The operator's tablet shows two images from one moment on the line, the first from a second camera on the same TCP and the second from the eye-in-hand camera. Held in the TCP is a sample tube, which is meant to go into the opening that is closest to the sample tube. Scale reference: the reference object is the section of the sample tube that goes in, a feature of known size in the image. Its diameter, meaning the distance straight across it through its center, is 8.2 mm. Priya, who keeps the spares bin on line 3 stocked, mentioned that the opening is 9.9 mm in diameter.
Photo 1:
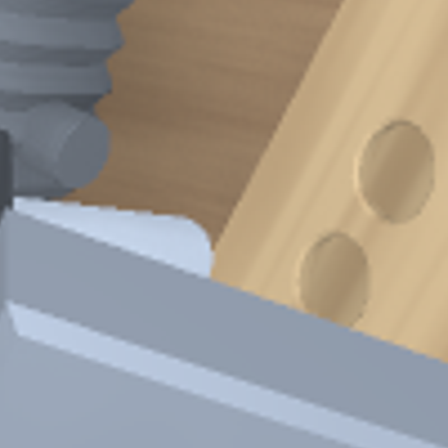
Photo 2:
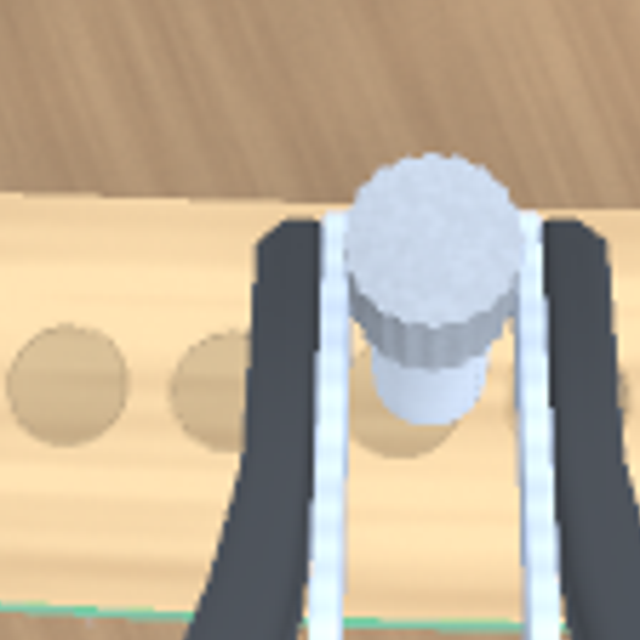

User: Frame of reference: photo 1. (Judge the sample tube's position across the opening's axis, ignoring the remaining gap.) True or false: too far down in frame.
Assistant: False

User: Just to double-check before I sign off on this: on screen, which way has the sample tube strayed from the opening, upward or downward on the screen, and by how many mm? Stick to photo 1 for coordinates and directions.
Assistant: Upward, 1.6 mm

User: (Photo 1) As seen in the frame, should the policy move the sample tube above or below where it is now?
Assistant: Below

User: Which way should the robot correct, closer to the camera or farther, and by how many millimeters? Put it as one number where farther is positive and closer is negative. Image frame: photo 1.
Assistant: +1.9 mm
